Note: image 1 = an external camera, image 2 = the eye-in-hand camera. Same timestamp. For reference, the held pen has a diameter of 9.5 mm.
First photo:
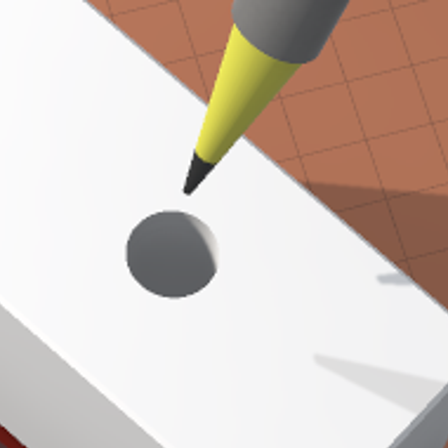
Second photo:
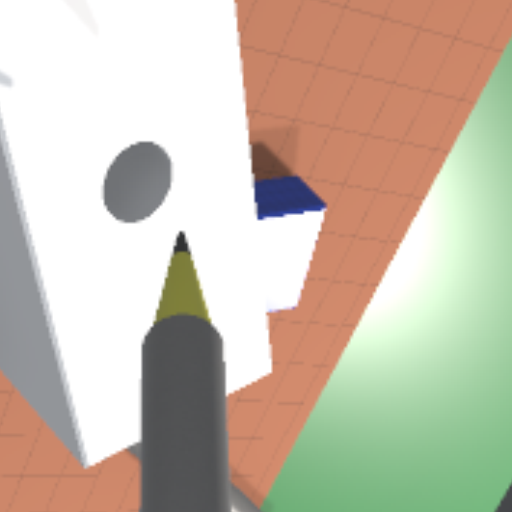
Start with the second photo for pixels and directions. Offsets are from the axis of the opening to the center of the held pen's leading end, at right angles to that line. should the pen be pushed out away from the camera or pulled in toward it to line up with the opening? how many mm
pushed out away from the camera, 1.0 mm
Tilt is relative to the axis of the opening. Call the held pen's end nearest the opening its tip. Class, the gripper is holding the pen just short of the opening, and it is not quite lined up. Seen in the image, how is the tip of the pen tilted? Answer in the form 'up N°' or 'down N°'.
up 24°
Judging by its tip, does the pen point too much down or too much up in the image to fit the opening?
up
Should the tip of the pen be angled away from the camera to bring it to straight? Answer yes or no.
no
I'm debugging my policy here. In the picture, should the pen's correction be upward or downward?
Upward
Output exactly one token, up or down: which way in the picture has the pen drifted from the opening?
down
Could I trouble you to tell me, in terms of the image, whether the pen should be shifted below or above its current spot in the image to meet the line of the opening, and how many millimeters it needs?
Above, 1.1 mm
